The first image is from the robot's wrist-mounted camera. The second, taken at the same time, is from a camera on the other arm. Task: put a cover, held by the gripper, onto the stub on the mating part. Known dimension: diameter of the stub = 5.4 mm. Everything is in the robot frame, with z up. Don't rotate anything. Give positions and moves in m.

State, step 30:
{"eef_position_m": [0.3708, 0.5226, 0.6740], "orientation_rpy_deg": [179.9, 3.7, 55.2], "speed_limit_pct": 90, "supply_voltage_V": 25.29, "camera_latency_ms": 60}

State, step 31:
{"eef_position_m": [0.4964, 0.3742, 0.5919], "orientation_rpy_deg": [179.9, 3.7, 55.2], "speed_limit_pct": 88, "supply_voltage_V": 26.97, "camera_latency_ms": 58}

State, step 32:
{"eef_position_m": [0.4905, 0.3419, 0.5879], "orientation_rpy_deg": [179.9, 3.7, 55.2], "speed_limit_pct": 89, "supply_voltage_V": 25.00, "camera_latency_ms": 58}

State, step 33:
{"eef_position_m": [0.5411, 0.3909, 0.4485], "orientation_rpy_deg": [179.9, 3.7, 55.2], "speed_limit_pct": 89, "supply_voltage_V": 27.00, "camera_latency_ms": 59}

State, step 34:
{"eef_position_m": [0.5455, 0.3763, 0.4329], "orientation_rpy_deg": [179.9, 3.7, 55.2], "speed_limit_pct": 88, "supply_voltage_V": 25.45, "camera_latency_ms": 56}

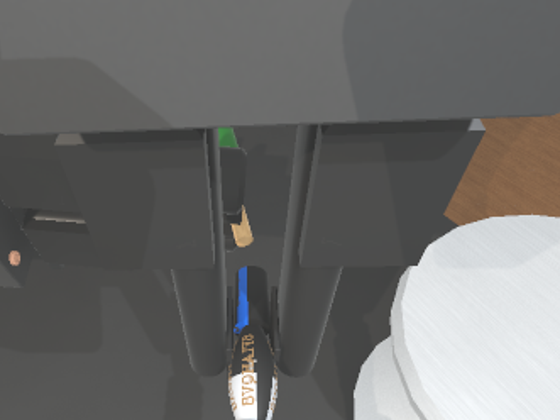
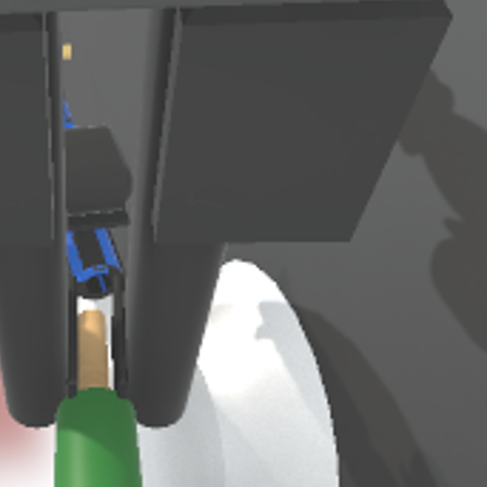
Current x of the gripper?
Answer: 0.5455
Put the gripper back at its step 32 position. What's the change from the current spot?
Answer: [-0.0550, -0.0344, 0.1550]
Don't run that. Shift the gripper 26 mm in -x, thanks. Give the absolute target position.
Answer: [0.5195, 0.3763, 0.4329]
